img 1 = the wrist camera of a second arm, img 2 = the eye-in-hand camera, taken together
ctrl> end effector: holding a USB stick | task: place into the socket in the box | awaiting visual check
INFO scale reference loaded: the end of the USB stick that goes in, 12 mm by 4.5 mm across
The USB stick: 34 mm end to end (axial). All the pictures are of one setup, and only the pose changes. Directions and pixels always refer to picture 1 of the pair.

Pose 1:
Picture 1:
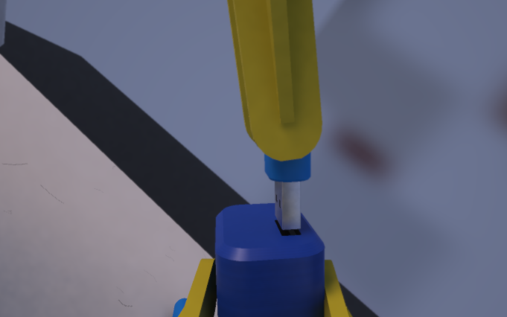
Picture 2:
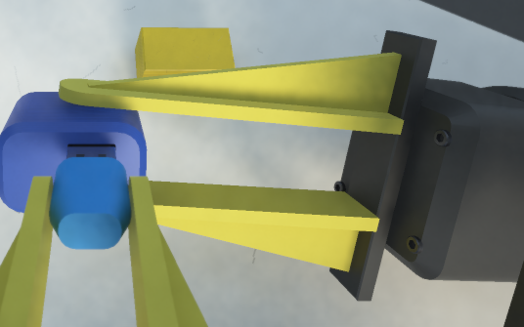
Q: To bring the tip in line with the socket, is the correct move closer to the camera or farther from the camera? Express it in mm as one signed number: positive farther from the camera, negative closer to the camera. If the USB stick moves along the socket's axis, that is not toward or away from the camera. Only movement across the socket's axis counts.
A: 0.0
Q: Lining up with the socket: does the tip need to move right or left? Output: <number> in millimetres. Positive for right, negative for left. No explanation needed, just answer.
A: 0.0
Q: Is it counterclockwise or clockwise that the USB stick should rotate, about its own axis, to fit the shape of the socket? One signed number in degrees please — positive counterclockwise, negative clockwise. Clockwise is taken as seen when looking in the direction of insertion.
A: 0.0
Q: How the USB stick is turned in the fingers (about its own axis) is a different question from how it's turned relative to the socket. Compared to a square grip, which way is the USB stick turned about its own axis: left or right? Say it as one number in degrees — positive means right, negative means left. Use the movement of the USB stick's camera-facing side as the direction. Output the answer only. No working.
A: 0.0
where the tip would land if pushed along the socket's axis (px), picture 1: [287, 226]
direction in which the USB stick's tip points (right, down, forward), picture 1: [0.01, 0.99, 0.14]

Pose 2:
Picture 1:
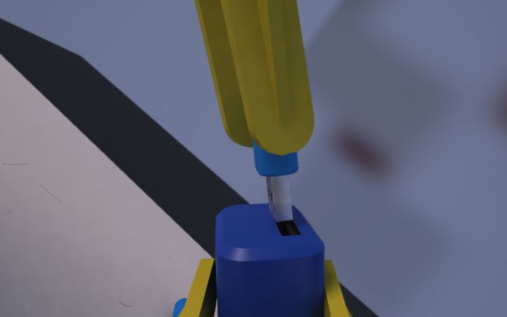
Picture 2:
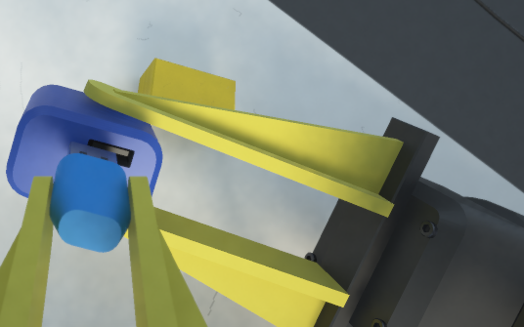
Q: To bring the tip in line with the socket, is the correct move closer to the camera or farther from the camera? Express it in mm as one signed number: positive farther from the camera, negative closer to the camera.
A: -4.4
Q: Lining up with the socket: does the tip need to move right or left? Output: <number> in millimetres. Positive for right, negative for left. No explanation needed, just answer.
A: 1.7
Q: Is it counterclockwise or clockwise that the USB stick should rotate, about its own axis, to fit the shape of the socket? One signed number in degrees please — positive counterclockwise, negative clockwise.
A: 0.0
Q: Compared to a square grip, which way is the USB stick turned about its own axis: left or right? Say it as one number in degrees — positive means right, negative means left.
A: -15.8
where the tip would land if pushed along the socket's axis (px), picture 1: [280, 221]
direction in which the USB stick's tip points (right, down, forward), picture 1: [0.09, 0.98, 0.15]

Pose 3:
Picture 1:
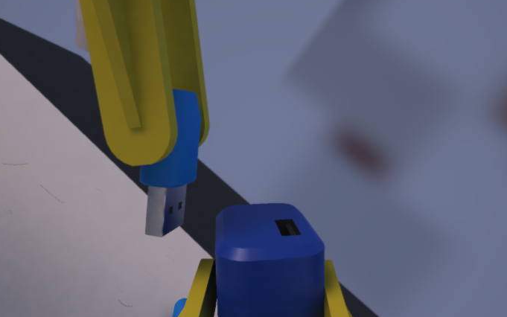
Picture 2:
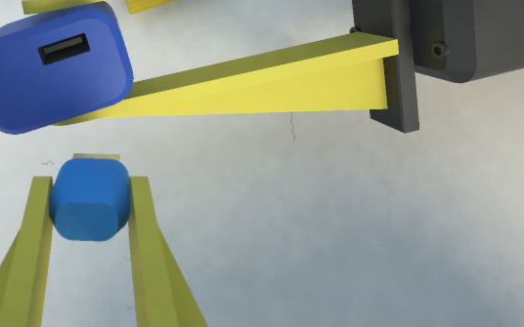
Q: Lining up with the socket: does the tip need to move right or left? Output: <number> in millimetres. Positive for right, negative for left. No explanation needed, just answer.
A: 30.2
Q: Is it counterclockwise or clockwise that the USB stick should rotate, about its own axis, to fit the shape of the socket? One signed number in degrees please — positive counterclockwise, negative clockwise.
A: 18.6
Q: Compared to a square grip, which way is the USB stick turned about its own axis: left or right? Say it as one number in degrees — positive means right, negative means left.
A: -0.2
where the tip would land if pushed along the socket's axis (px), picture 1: [165, 231]
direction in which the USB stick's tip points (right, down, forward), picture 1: [-0.11, 0.99, 0.11]

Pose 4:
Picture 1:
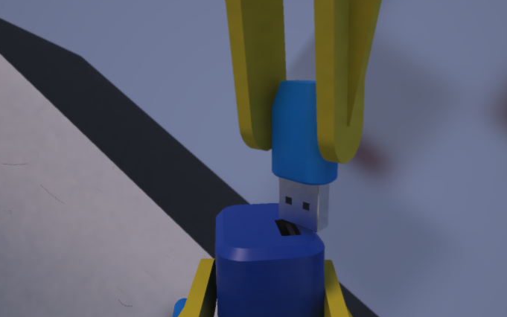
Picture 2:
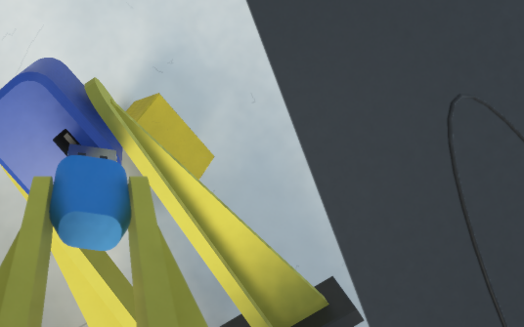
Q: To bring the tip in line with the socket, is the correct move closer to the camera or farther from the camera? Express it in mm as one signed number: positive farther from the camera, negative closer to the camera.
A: 2.3
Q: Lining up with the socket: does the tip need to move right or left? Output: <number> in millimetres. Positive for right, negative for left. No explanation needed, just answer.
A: -3.8
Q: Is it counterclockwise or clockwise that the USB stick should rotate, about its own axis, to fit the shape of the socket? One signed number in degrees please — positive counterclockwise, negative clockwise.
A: -39.4
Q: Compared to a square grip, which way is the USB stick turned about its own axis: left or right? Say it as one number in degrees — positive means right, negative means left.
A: -8.4
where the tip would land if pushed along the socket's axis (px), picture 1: [302, 230]
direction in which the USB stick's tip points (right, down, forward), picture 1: [0.00, 0.97, 0.25]

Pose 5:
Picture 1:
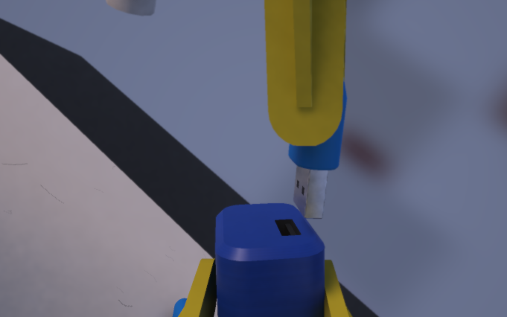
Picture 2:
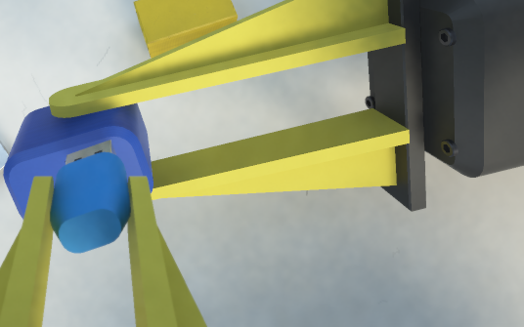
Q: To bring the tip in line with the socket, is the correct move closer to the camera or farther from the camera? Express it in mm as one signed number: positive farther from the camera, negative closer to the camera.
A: 1.5
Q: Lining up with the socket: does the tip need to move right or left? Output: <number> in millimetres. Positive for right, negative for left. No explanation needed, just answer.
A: -4.9
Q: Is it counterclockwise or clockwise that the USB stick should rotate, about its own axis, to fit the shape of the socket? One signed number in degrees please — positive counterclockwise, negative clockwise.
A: -1.5
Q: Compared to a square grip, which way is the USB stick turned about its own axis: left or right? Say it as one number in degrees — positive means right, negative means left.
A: 20.7
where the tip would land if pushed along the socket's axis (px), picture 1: [307, 229]
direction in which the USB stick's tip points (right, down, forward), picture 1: [-0.08, 0.98, 0.21]
